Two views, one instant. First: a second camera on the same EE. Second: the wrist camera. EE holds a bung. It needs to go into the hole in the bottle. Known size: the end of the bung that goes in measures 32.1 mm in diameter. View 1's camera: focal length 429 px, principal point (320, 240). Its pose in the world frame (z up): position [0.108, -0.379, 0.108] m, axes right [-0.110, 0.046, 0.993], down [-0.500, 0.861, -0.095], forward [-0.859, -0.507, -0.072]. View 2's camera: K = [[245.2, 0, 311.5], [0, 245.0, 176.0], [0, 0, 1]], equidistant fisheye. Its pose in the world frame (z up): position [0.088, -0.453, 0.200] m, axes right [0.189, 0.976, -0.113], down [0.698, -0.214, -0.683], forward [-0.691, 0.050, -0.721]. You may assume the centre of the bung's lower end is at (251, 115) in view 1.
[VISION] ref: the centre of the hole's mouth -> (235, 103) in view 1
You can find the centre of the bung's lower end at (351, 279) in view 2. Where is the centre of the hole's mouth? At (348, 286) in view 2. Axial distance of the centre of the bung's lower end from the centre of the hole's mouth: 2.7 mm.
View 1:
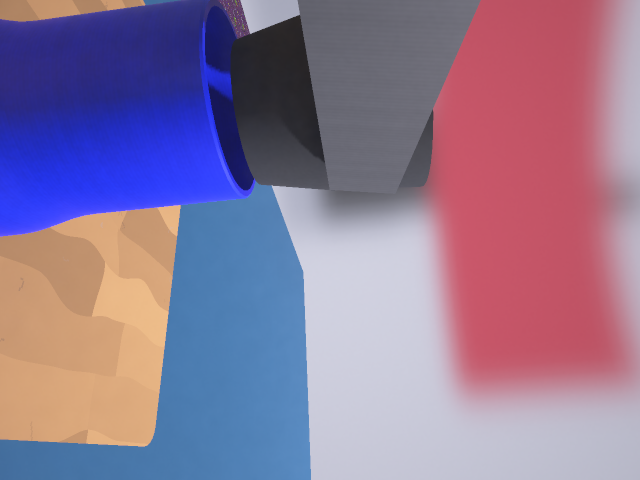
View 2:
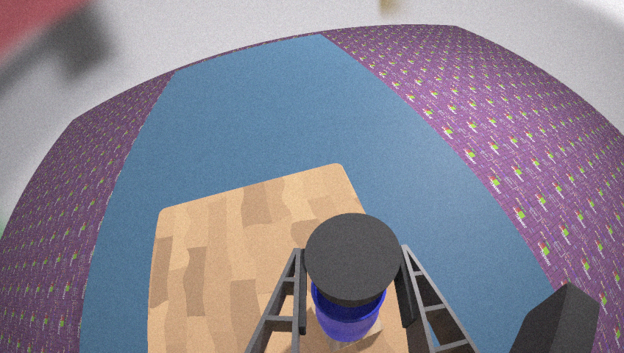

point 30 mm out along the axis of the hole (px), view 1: (397, 84)
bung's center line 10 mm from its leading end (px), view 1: (304, 108)
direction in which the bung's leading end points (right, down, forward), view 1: [-0.99, 0.11, 0.08]
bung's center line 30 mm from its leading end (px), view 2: (352, 253)
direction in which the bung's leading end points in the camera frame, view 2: [0.12, 0.67, 0.73]
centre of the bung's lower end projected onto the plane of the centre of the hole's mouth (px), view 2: (351, 281)
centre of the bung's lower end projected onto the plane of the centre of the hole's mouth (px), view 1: (237, 116)
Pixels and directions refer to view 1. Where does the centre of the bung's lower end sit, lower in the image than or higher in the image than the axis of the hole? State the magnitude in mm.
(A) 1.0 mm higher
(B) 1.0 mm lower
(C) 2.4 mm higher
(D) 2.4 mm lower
D
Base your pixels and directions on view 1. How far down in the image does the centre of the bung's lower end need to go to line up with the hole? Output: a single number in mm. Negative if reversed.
-2.4
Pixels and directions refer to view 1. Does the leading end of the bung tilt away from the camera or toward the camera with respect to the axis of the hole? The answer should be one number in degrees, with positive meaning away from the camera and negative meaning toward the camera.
0.1
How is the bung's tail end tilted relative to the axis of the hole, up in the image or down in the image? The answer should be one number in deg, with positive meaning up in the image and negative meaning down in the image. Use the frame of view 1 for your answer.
0.9
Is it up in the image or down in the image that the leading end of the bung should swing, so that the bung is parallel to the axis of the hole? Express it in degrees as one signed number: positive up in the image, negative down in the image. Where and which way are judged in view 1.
0.9
